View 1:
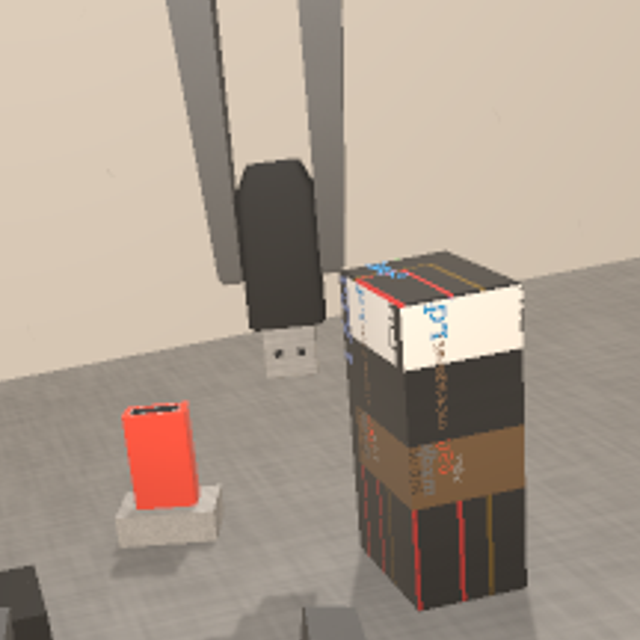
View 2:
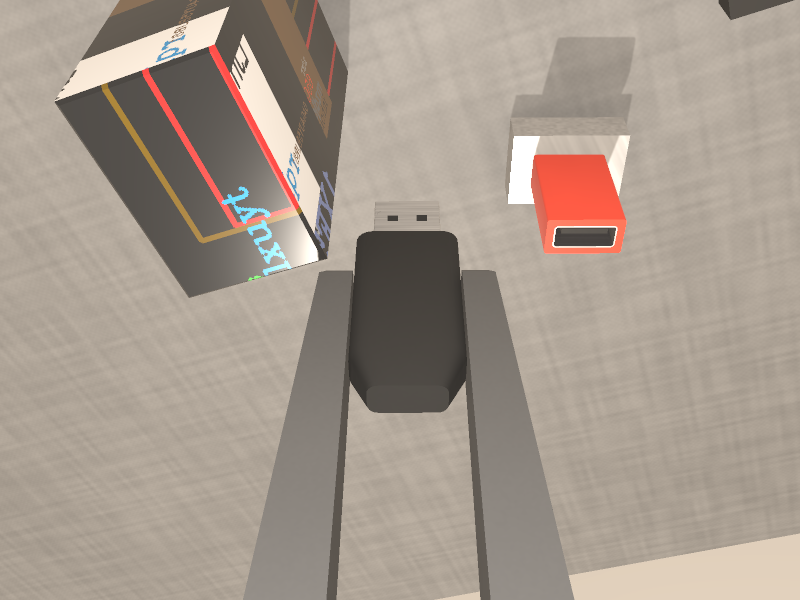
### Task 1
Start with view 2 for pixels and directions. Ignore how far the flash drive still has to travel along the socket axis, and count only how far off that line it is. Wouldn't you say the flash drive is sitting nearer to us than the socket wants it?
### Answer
Yes

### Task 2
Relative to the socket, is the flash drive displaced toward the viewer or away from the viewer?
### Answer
Toward the viewer

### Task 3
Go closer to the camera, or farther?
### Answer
Farther.

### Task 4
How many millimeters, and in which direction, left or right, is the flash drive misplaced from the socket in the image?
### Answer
33.8 mm, left

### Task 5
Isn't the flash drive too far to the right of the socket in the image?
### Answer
No

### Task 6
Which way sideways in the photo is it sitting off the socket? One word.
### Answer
left
